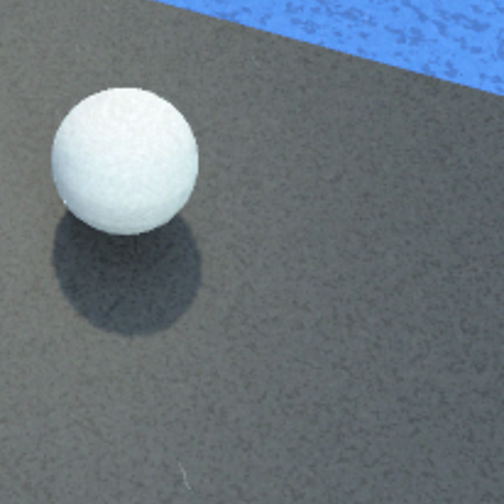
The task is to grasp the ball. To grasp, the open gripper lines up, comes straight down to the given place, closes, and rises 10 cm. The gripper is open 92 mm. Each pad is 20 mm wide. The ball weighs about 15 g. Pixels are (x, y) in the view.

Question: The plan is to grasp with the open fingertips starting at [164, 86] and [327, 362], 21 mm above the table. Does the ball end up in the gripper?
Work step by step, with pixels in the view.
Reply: Way in: clear.
The fingers overlap it by 13 mm from their tips.
They only catch its edge, so the first finger pushes it aside.
Answer: No
